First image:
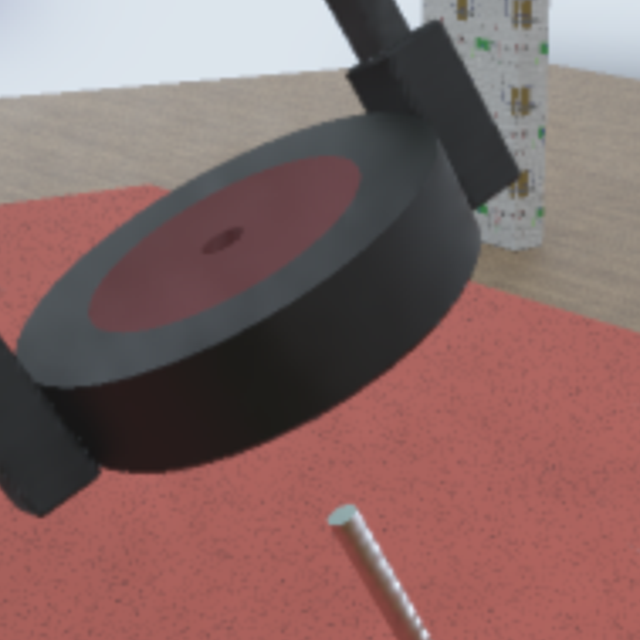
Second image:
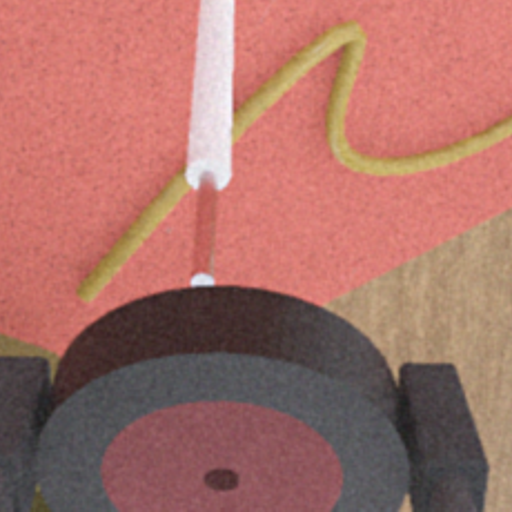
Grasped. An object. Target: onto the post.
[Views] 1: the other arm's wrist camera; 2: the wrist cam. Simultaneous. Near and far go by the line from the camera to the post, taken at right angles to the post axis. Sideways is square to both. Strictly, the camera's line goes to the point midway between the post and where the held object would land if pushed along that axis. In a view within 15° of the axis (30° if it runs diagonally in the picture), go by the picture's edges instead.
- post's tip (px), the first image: [342, 515]
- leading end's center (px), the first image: [277, 332]
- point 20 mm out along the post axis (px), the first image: [259, 371]
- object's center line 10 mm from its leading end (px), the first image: [229, 251]
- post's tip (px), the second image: [202, 282]
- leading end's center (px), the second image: [225, 403]
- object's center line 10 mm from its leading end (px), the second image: [222, 470]
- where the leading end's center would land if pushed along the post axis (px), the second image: [227, 281]
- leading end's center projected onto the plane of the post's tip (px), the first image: [367, 493]
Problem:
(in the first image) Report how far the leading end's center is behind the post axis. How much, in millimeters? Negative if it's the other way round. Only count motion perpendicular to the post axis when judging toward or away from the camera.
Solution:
1.5
